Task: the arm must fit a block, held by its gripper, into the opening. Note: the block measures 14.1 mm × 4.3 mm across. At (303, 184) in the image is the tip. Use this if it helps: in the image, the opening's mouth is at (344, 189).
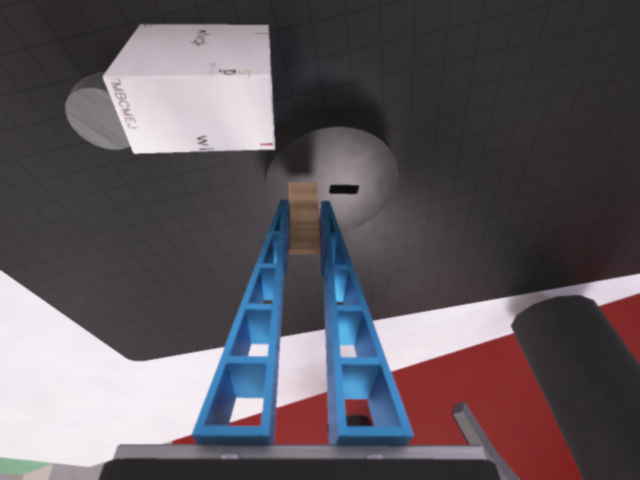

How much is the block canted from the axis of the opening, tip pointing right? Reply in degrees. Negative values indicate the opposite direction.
5

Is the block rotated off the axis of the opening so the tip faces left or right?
right

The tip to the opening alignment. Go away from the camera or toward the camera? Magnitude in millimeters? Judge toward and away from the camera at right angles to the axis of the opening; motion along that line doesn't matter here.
away, 12.7 mm

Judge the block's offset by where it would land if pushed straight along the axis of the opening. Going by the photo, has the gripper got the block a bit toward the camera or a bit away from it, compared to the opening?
A bit toward the camera, 12.7 mm.

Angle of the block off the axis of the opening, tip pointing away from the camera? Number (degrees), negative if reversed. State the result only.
-8

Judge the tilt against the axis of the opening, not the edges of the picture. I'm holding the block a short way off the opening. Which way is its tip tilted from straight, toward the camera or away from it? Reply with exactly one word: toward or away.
toward
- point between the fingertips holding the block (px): (304, 211)
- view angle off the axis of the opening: 41°
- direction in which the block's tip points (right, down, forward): [-0.03, -0.84, 0.55]
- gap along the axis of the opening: 5.0 mm
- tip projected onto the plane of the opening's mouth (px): (302, 178)
